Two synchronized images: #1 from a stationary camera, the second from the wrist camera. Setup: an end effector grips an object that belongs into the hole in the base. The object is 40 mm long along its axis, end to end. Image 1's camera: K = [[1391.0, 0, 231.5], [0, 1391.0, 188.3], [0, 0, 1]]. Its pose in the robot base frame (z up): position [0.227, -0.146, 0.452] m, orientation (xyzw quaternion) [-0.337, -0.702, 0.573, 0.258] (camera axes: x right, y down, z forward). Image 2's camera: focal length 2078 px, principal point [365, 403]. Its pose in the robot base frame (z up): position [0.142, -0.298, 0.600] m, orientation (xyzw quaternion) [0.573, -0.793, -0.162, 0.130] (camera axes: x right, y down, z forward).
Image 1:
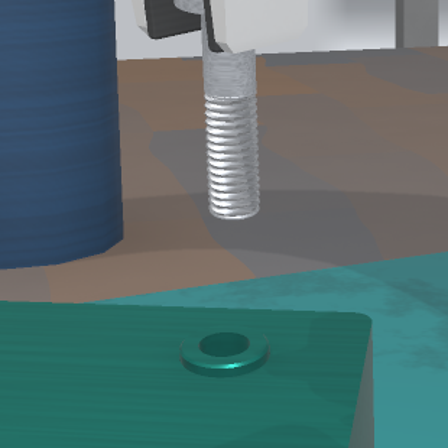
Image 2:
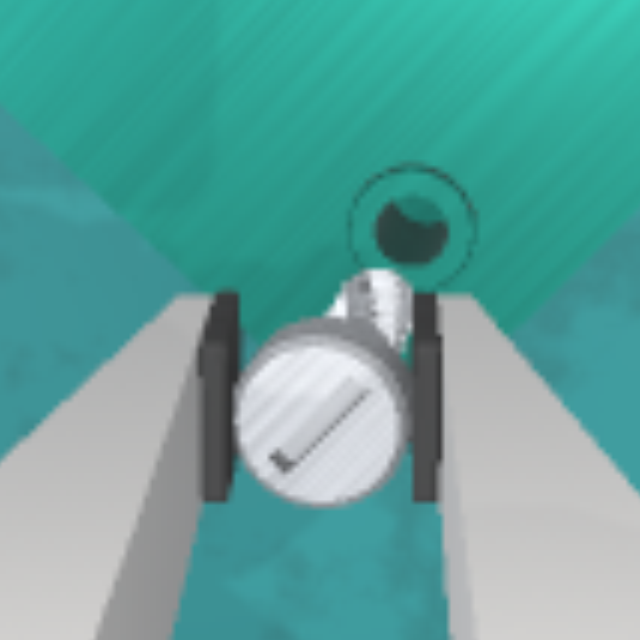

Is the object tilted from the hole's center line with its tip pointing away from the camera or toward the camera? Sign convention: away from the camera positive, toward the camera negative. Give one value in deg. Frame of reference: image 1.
2

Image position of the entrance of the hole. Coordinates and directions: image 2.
[411, 231]

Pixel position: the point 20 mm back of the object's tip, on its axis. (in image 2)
[350, 359]

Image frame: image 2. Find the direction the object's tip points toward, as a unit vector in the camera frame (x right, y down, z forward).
[0.13, -0.30, 0.94]

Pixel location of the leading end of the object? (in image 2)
[378, 304]

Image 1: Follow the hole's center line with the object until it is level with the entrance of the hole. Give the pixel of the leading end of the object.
[242, 343]

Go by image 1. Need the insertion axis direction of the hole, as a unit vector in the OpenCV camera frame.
[0.05, 0.93, 0.37]

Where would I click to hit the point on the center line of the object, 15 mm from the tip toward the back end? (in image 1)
[231, 118]

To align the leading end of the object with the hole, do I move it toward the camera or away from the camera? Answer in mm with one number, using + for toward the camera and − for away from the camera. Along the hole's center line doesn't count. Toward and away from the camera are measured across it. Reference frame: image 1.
0.1

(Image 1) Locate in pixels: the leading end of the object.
[234, 210]

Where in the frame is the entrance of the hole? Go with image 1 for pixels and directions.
[224, 344]

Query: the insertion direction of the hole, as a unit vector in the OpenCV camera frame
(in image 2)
[0.10, -0.30, 0.95]

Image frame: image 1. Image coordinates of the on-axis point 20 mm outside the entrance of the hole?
[216, 229]

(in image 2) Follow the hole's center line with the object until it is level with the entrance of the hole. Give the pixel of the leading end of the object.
[398, 252]

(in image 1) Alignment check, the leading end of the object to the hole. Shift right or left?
left

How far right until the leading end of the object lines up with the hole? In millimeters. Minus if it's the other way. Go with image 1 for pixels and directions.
-2.9

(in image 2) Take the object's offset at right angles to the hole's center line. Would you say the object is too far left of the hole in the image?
Yes

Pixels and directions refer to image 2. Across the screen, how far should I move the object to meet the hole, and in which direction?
1.4 mm to the right

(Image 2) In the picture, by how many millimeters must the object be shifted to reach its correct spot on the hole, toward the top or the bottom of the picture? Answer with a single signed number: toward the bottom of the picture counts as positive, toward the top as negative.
-2.5 mm

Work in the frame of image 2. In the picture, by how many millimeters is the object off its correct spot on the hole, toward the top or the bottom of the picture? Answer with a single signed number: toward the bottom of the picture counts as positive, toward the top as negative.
+2.5 mm
